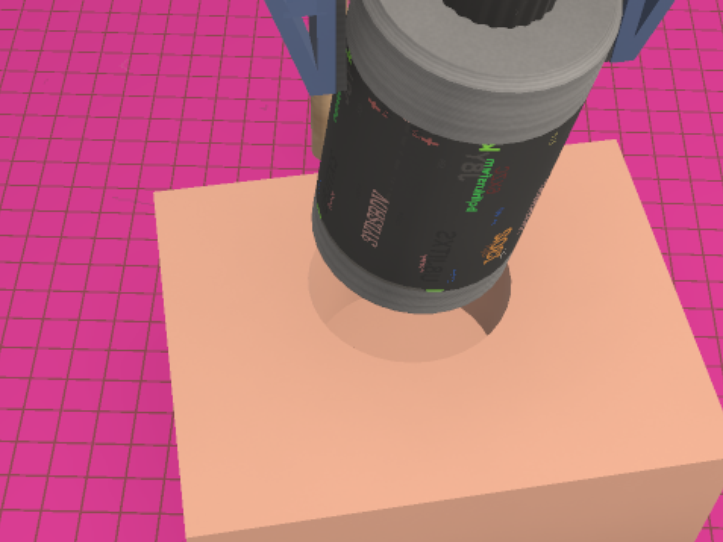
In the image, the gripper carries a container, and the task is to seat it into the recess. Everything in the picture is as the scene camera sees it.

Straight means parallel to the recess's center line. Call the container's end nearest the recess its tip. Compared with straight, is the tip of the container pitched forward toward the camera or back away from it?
The tip is pitched back away from the camera.
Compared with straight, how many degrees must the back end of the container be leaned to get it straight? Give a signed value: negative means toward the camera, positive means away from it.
+8°
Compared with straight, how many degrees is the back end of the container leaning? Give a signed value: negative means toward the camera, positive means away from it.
-8°
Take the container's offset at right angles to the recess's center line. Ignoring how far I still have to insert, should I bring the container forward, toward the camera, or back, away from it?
I should bring it forward.
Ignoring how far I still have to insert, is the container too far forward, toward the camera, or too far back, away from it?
It's too far back.
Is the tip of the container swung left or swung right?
It's swung left.
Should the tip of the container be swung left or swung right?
It should be swung right.
